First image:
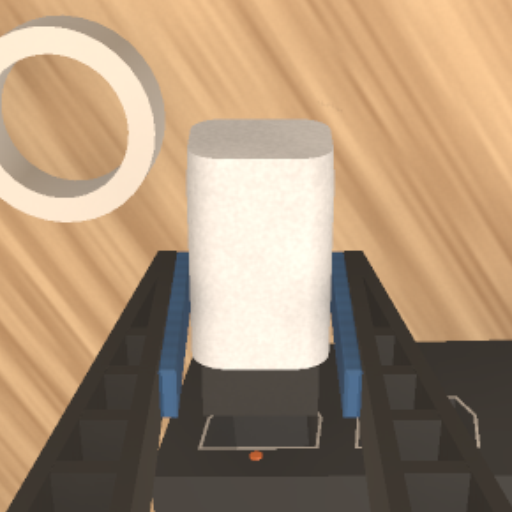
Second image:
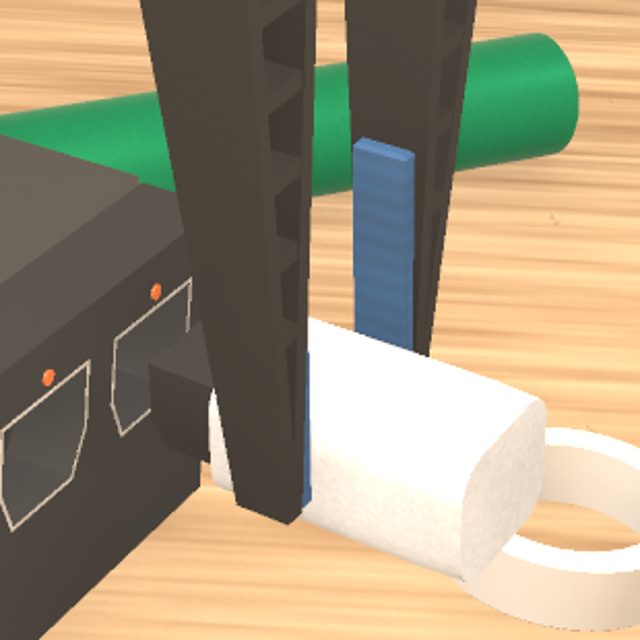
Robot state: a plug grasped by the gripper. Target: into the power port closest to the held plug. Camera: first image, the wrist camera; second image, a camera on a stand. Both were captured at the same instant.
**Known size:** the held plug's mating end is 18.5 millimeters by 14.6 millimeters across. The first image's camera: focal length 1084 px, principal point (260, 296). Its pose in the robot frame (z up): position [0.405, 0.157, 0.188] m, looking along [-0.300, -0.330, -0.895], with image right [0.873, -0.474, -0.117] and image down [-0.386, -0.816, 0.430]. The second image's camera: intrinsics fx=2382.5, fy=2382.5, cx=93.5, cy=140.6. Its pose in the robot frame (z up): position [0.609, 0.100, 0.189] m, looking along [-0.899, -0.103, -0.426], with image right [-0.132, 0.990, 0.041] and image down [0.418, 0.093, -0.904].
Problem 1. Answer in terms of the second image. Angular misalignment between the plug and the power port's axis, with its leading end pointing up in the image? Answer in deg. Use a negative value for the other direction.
1

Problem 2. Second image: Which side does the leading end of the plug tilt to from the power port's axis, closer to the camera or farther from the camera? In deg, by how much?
5 degrees farther

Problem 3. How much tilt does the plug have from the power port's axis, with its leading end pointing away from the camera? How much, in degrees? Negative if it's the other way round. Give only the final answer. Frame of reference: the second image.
5

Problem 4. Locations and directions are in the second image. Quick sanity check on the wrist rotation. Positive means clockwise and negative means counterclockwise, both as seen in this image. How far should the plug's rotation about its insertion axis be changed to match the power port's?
7°

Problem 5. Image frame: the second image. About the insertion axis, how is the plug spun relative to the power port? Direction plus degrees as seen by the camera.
CCW 7°

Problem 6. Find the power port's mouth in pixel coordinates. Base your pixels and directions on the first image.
(263, 422)

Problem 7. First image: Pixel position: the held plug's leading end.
(260, 392)

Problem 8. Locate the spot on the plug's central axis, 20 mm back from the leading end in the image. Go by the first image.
(260, 285)

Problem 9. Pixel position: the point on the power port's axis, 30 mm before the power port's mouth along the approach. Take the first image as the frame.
(247, 261)

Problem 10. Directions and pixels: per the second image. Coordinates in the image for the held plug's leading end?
(191, 375)

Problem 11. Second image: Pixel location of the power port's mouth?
(150, 361)

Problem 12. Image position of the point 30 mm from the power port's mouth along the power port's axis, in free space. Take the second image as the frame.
(360, 432)

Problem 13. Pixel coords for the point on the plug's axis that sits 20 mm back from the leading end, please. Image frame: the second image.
(325, 424)

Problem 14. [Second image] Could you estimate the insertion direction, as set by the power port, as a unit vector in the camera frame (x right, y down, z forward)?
[-0.85, -0.25, 0.45]

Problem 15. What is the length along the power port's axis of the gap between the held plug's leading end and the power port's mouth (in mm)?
6

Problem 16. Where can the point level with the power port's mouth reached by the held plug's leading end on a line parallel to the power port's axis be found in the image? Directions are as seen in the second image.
(150, 361)

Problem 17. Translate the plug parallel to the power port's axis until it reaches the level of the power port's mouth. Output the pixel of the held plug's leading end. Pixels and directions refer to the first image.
(263, 422)
